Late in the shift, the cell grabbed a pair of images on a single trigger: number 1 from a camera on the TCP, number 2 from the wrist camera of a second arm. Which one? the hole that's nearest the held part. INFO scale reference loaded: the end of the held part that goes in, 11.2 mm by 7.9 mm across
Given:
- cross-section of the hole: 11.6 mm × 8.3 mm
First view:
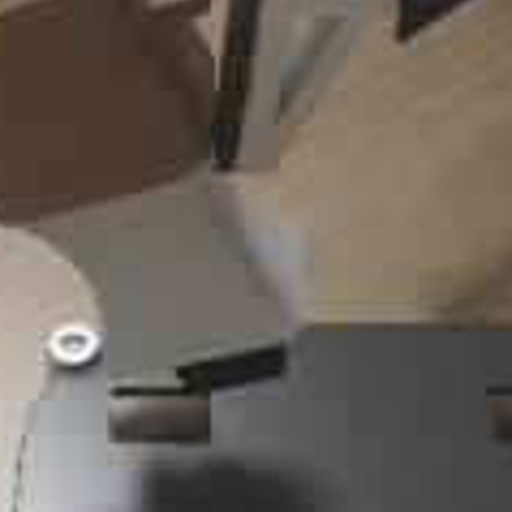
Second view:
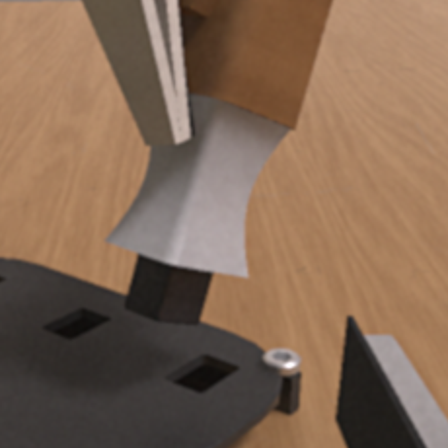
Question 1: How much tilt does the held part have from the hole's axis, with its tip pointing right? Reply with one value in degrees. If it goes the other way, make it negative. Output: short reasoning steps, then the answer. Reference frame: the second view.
Tip at (161, 317)
30 mm back along its center line: (212, 132)
If it were straight, that would be at (159, 132)
The difference has a component of 53.2 px right
At about 6.68 px/mm, that's 53.2 / 6.68 = 8.0 mm
Its back end leans asin(8.0 / 30) = 15° that way, so its tip points left
Answer: -15
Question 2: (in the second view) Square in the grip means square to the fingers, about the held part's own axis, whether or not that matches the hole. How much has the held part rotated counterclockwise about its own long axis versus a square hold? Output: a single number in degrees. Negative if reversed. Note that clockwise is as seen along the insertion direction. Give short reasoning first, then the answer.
Across its tip, its midline runs from (144, 310) to (178, 324)
Square in the fingers, that would run from (142, 310) to (180, 324)
So it's rolled about 8° clockwise
Answer: -8
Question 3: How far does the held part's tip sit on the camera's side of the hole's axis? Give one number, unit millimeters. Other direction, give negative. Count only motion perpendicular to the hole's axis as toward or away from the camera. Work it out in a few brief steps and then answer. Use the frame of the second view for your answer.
The second view: tip at (161, 317), hole at (202, 372)
The first view: tip at (238, 358), hole at (161, 414)
Let g be the gap along the axis, d the offset away from the second view's camera, and s the offset to the right in the second view
s ≈ -6.8 mm
In the second view it looks 8.7 mm out along the axis: 0.87 g + 0.5 d + 0.01 s = 8.7
In the first view it looks 6.0 mm out along the axis: 0.6 g - 0.5 d + 0.63 s = 6.0
Solving: g = 13.0 mm, d = -5.0 mm
Answer: 5.0
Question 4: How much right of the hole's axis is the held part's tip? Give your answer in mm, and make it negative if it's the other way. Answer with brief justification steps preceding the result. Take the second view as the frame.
Tip at (161, 317), hole at (202, 372)
Gap along the axis ≈ 13.0 mm
Pushed straight in, it lands at (161, 387)
Its miss has a component of 40.7 px left
Scale that way ≈ 5.97 px/mm
Offset = 40.7 / 5.97 = 6.8 mm
Answer: -6.8
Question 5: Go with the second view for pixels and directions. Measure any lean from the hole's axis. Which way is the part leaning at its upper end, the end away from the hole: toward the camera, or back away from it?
Back away from it
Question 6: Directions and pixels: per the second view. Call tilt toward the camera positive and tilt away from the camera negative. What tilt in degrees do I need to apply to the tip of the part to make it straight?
-19°
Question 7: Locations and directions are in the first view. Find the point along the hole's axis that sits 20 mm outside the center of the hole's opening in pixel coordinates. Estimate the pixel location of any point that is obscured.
(162, 298)
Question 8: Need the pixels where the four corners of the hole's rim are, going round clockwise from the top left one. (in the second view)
(162, 378), (203, 352), (242, 367), (201, 394)
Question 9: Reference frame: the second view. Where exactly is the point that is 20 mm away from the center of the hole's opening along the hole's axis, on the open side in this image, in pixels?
(204, 264)
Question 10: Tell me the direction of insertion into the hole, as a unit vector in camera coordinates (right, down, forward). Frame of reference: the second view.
[0.03, 0.90, 0.44]
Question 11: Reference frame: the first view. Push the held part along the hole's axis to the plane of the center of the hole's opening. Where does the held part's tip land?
(232, 431)
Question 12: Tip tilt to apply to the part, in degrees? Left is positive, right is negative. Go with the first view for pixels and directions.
+24°
